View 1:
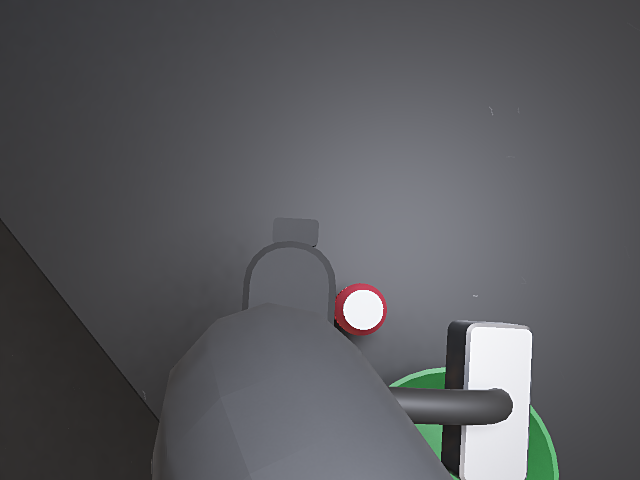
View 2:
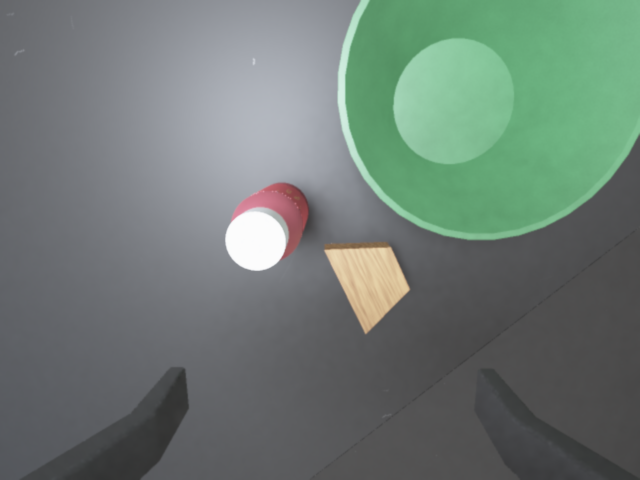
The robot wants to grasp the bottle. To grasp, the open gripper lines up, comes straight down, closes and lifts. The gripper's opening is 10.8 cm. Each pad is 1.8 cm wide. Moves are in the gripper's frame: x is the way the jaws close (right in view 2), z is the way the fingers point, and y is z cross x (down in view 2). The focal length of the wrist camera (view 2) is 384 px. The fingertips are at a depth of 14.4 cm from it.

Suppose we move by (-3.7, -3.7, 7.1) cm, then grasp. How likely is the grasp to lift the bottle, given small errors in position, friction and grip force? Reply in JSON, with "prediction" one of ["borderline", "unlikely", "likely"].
{"prediction": "borderline"}
